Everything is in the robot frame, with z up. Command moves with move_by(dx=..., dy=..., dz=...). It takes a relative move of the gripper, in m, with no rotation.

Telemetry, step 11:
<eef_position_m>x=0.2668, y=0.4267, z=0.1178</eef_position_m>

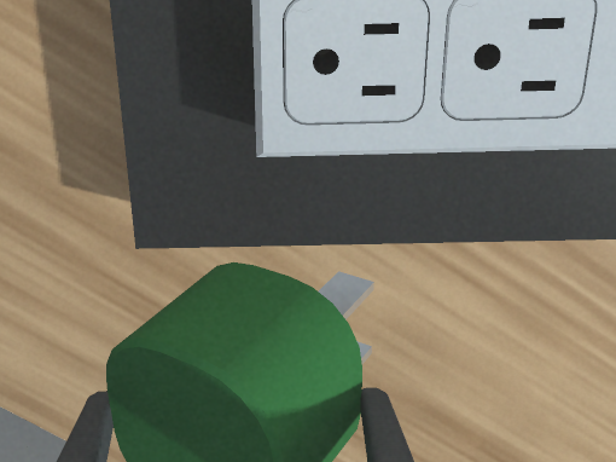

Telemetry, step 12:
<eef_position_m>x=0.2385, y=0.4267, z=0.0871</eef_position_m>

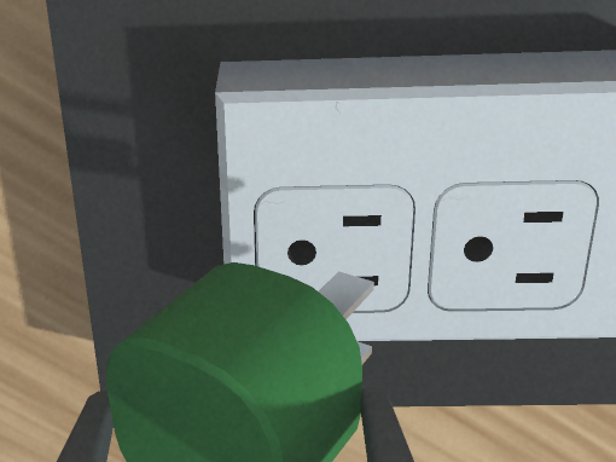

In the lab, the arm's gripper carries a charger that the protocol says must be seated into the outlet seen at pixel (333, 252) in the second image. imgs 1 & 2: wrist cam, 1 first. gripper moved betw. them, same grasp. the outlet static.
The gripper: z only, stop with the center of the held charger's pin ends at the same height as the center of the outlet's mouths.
move_by(dx=0.0000, dy=0.0000, dz=-0.0180)
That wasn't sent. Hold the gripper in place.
move_by(dx=0.0000, dy=0.0000, dz=0.0000)
